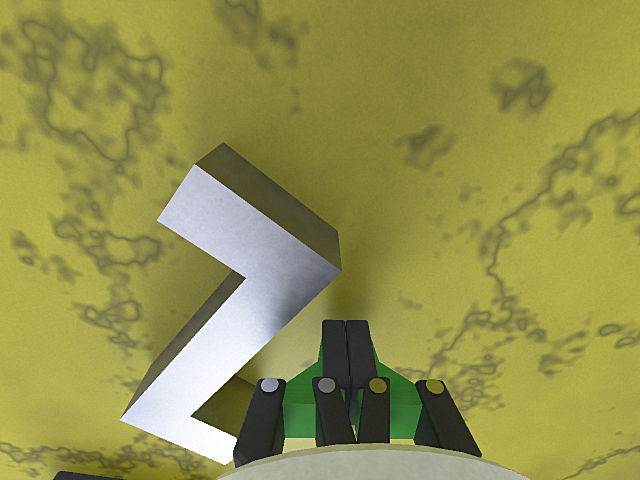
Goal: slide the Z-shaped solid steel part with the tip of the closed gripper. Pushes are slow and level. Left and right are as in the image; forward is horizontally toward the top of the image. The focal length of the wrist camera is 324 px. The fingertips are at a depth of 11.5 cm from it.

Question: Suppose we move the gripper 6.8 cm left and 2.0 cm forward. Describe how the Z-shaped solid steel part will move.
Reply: It slides, and turns counterclockwise by about 40° (seen from above).

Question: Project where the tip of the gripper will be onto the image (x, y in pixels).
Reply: (138, 292)

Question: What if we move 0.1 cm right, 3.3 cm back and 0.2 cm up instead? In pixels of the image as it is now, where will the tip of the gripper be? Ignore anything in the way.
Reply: (343, 404)

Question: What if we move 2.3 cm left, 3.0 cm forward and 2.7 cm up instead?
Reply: (260, 331)

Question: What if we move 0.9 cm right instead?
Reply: (369, 338)

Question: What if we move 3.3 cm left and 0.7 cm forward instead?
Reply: (248, 324)

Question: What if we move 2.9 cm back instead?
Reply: (341, 392)
